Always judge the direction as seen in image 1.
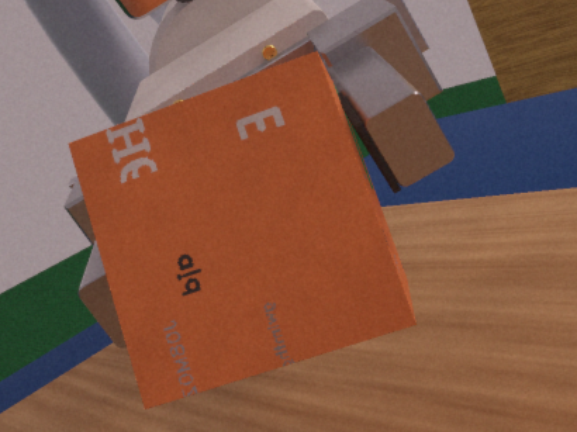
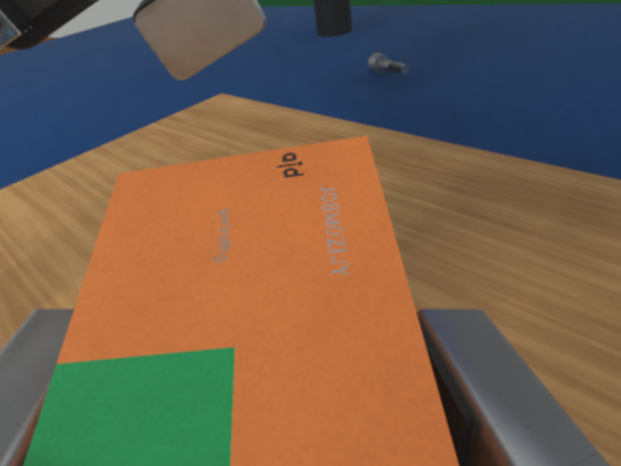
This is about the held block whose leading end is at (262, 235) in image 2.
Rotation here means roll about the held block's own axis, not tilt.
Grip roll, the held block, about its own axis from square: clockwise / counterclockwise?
clockwise
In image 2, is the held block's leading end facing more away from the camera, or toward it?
away
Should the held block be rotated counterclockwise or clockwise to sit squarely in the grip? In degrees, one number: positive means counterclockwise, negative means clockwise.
11
